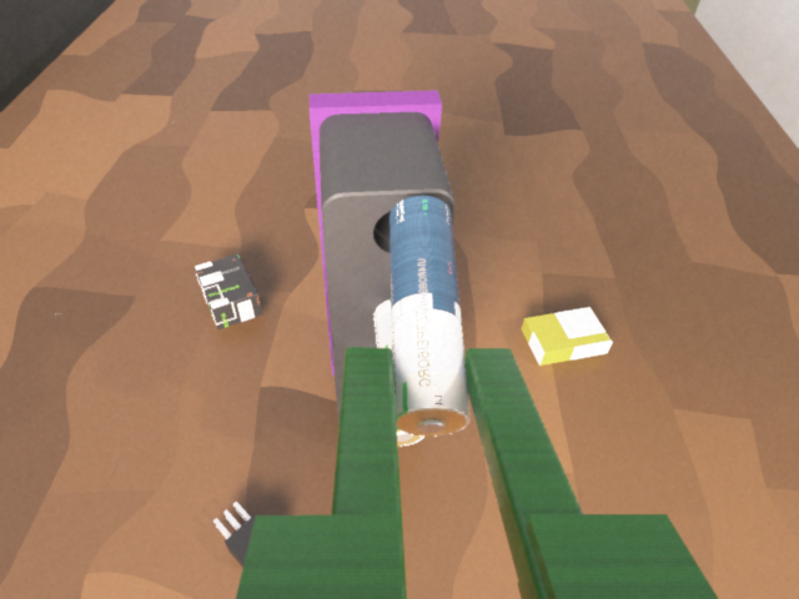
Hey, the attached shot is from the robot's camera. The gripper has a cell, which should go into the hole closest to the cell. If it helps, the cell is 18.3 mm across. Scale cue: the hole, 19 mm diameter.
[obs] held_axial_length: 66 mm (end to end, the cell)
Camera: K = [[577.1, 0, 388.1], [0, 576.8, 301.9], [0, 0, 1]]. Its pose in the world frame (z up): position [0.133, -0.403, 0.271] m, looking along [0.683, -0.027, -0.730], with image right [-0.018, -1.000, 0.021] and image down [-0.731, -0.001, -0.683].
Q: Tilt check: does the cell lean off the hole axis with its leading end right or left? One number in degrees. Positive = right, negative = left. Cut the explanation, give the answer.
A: 7

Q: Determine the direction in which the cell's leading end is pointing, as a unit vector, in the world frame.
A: [0.99, 0.00, 0.17]

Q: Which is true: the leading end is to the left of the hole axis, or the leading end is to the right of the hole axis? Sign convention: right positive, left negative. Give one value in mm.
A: 6.0

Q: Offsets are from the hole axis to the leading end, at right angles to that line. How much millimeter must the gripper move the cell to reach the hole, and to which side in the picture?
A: 6.0 mm to the left

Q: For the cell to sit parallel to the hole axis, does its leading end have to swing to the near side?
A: no

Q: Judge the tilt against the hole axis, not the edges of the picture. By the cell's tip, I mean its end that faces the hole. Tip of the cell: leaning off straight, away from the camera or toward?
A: Toward

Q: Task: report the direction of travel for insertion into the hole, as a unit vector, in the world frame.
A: [1.00, 0.08, 0.00]

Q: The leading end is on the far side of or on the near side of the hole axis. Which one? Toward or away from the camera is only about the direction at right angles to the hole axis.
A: near side

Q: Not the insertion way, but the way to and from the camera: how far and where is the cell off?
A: 7.4 mm too close to the camera

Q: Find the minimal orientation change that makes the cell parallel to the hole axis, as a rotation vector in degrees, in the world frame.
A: [-1, 10, 5]

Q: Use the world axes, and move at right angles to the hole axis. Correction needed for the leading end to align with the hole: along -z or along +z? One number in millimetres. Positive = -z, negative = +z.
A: 8.5

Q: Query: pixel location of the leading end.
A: [420, 216]

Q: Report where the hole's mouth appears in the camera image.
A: [403, 232]

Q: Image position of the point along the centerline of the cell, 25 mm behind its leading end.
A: [424, 284]

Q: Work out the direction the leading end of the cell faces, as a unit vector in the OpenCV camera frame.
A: [-0.01, -0.83, 0.55]

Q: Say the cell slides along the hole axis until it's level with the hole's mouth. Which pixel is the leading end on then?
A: [418, 209]
